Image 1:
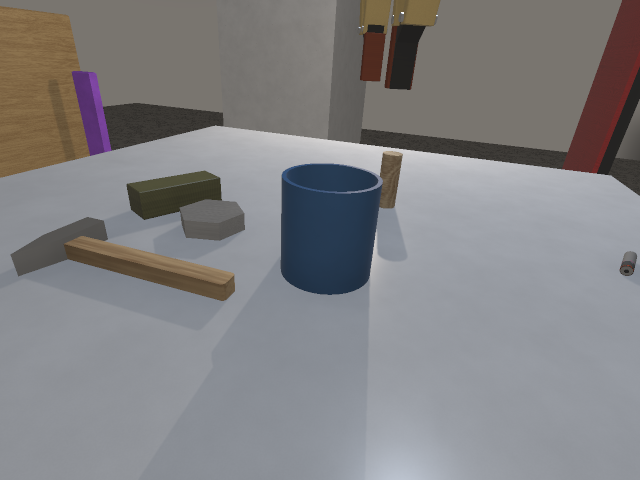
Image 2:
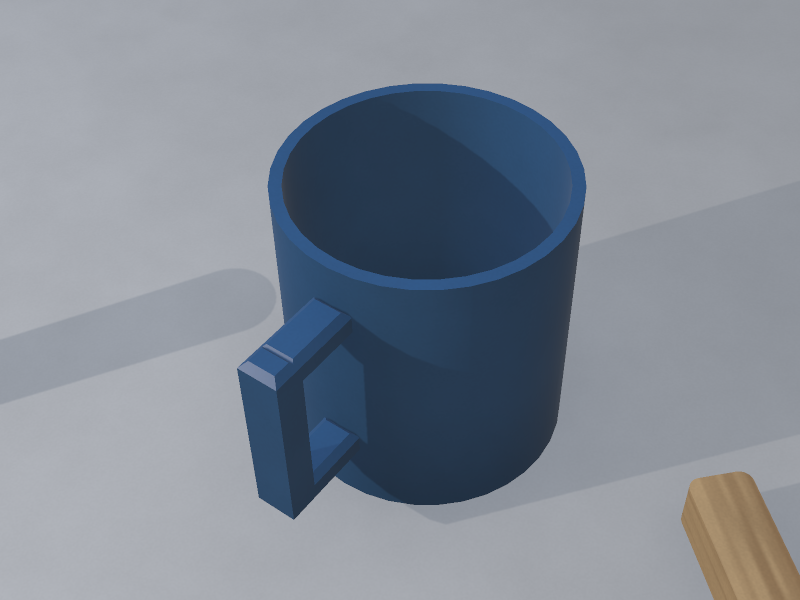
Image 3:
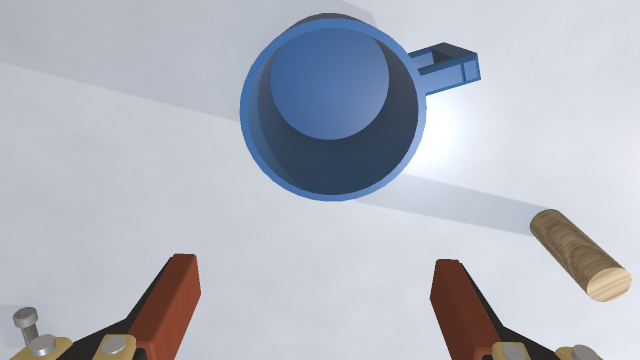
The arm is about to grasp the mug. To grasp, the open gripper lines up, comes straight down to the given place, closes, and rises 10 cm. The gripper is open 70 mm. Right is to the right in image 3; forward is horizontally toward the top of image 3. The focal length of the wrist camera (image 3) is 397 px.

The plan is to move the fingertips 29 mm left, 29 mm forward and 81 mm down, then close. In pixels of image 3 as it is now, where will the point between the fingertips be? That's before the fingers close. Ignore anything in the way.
[255, 114]

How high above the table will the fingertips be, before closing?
75 mm

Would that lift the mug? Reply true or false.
true
